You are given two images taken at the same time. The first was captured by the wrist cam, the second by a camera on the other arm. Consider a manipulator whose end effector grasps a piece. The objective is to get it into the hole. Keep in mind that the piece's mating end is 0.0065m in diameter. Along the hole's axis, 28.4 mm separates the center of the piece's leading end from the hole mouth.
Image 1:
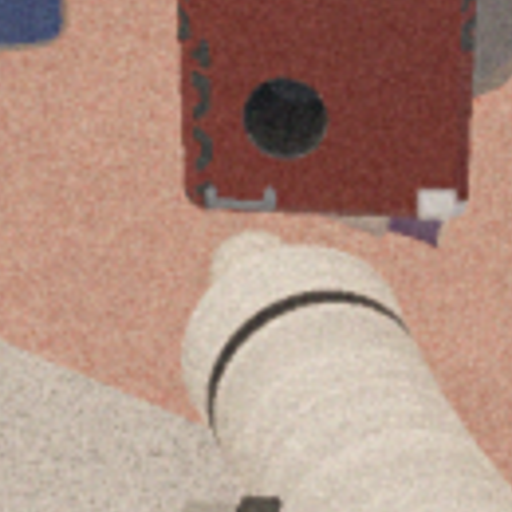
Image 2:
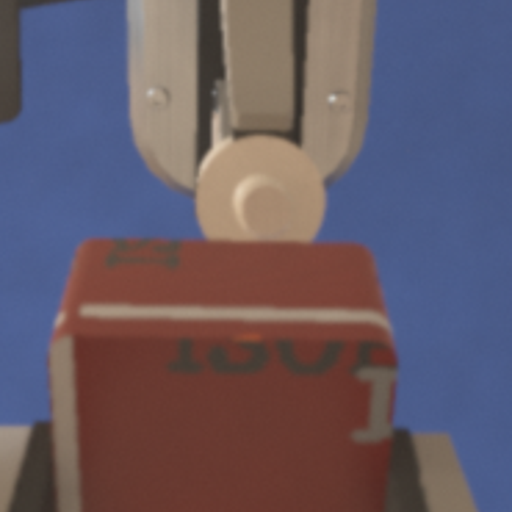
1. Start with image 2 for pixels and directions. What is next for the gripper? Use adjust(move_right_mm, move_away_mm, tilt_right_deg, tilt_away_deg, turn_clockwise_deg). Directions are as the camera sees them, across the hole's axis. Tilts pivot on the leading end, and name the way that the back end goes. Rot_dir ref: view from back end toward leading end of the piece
adjust(-1.5, -0.1, 2, -18, 0)
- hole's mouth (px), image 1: (285, 118)
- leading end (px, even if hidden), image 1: (249, 264)
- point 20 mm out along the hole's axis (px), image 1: (261, 204)
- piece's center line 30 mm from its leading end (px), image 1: (350, 454)
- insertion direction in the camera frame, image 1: [0.00, -0.47, 0.89]
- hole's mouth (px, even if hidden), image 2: (256, 333)
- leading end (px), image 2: (266, 210)
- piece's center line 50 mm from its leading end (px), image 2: (250, 186)
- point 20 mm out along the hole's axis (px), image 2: (254, 242)
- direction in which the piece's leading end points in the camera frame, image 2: [0.03, 0.19, -0.98]
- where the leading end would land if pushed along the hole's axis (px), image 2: (273, 333)
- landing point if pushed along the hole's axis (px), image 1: (284, 134)
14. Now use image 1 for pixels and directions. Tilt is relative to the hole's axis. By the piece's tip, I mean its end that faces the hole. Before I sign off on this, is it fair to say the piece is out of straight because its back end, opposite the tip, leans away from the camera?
No
